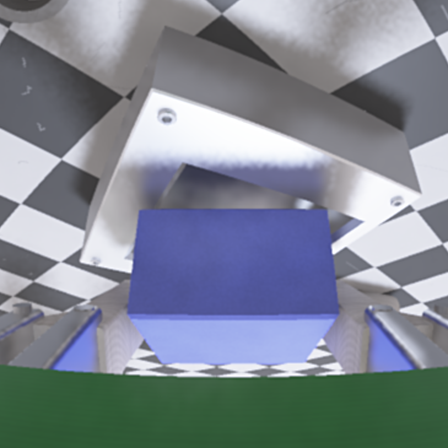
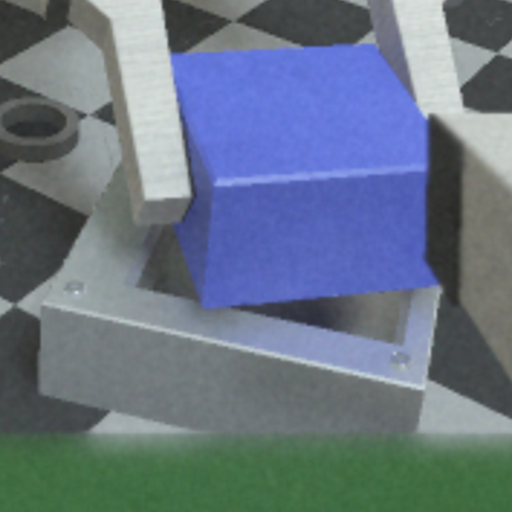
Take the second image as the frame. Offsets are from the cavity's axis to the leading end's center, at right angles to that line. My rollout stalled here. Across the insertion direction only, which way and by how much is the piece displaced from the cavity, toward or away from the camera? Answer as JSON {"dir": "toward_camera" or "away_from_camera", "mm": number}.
{"dir": "toward_camera", "mm": 1}

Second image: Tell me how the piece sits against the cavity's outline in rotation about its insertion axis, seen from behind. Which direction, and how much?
Counterclockwise, 27 degrees
